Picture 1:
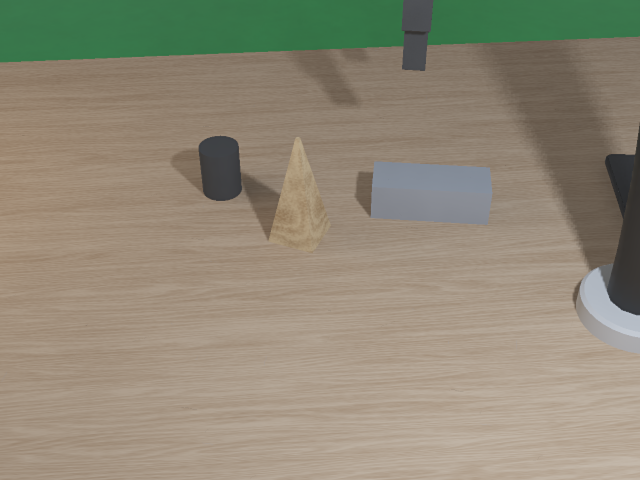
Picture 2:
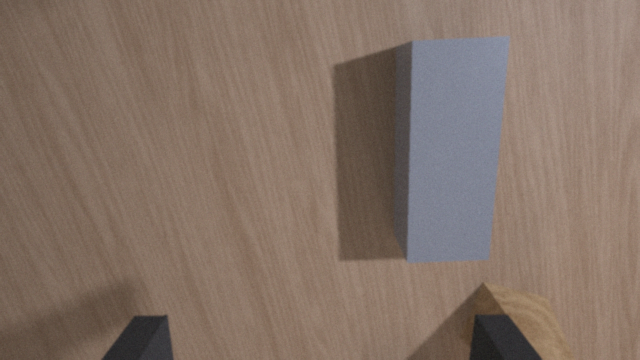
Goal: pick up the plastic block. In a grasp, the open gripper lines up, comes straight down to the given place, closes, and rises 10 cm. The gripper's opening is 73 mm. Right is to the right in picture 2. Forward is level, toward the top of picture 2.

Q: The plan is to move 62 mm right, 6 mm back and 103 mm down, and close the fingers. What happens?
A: It's held firmly, and lifts cleanly.
